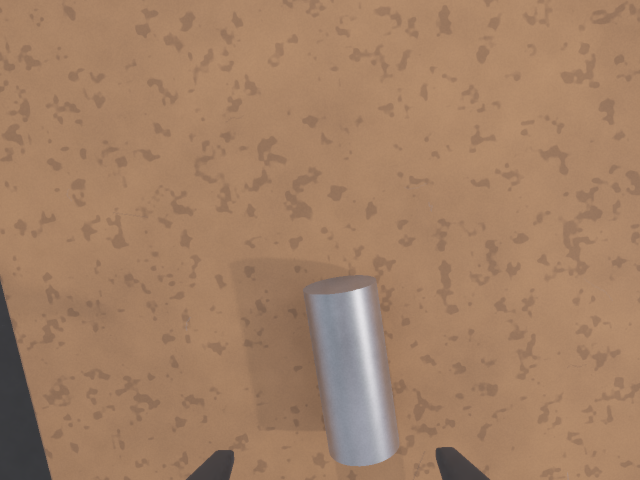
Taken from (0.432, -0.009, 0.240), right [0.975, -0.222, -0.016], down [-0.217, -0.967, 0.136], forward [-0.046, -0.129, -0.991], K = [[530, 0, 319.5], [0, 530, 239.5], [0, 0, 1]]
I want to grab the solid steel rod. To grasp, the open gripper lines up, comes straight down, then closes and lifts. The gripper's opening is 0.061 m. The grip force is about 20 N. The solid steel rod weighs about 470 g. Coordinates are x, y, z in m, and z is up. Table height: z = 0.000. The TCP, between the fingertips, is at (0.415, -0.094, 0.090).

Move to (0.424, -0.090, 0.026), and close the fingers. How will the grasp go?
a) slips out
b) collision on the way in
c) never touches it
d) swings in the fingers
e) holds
a

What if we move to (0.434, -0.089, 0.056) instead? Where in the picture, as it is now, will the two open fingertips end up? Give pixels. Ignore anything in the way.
(298, 384) and (466, 382)

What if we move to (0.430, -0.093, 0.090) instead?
(281, 443) and (483, 441)

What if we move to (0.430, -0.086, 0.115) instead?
(266, 470) and (508, 467)

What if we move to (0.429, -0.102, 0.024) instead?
(296, 382) and (439, 380)

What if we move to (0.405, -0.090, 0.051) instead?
(223, 397) and (385, 395)
